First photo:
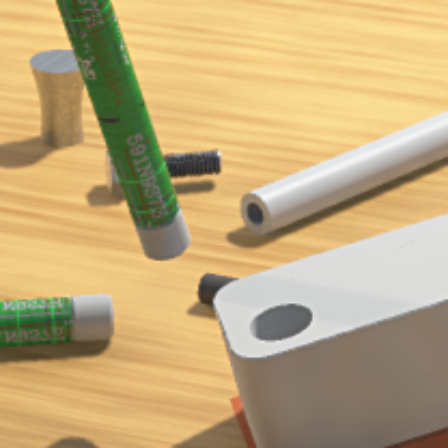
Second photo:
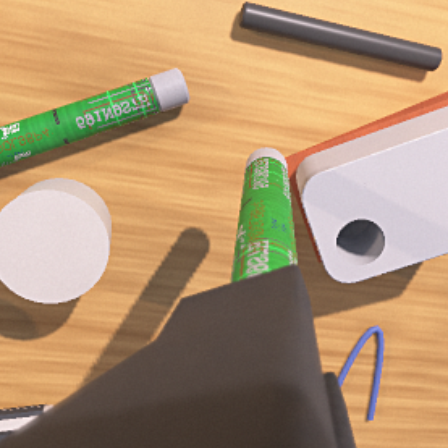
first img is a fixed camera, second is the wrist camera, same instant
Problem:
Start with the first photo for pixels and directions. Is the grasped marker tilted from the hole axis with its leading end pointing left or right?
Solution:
right
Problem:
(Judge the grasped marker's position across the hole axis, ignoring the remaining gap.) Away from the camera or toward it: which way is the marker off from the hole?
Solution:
away
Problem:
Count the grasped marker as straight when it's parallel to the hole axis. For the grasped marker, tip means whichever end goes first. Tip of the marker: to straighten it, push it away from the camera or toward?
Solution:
Toward
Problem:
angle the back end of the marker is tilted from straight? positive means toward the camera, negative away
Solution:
+5.3°
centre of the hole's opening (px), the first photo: (281, 322)
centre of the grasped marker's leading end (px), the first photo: (168, 248)
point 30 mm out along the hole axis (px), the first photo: (250, 212)
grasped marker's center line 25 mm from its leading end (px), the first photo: (139, 165)
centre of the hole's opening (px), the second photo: (360, 242)
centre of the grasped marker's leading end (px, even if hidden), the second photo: (266, 166)
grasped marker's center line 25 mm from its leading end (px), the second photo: (265, 195)
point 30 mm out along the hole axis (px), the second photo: (378, 277)
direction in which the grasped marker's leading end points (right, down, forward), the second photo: [0.06, -0.39, 0.92]
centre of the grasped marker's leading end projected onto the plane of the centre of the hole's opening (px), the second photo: (266, 161)
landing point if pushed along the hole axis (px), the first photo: (177, 278)
